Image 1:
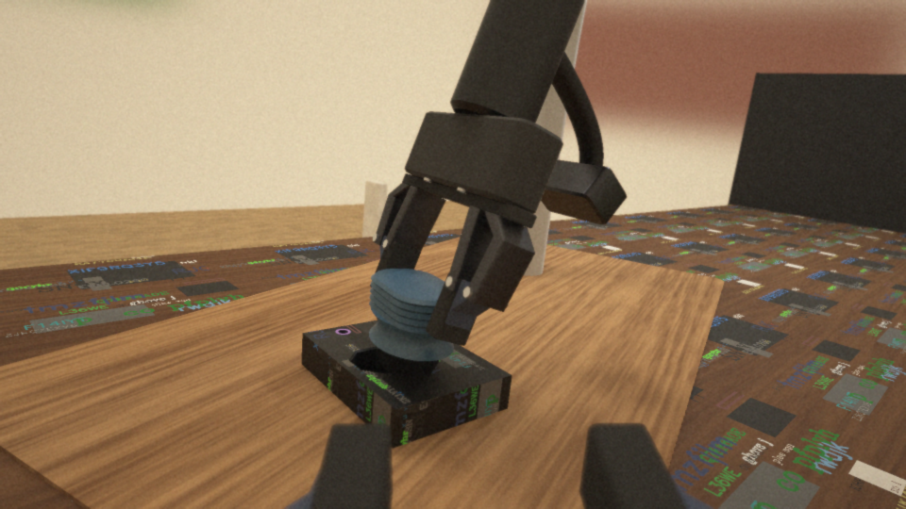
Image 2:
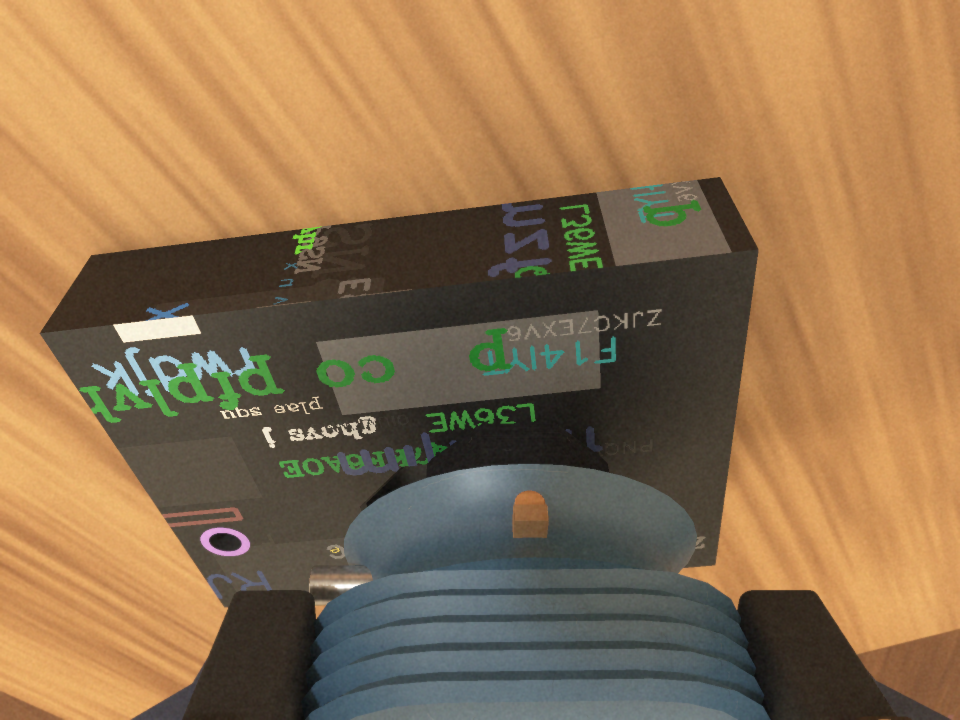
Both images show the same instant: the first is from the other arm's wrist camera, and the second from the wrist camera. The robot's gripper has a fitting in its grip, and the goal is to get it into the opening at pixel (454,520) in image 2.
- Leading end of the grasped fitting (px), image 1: (408, 364)
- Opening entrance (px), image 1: (381, 359)
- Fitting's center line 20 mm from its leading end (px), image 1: (411, 327)
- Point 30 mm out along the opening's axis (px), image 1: (384, 304)
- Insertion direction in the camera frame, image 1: [-0.10, 0.97, 0.23]
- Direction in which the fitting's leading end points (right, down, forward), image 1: [-0.10, 0.97, 0.23]
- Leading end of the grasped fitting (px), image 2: (515, 480)
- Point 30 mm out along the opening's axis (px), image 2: (453, 691)
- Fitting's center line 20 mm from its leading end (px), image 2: (522, 588)
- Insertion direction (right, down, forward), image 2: [-0.02, -0.66, 0.75]
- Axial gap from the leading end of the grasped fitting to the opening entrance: 0.2 mm
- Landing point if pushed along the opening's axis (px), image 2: (515, 479)
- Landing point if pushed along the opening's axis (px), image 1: (408, 364)
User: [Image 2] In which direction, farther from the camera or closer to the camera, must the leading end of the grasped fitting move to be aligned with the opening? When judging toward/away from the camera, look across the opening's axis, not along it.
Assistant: Farther
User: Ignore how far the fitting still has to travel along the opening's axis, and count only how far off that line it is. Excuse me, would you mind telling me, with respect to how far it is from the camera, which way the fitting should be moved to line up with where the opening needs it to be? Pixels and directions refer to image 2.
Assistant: Farther from the camera
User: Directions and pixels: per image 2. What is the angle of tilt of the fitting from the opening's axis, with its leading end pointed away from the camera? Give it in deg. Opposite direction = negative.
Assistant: 0
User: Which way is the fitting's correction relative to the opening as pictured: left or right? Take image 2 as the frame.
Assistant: Left
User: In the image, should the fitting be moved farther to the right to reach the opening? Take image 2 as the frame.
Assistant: No
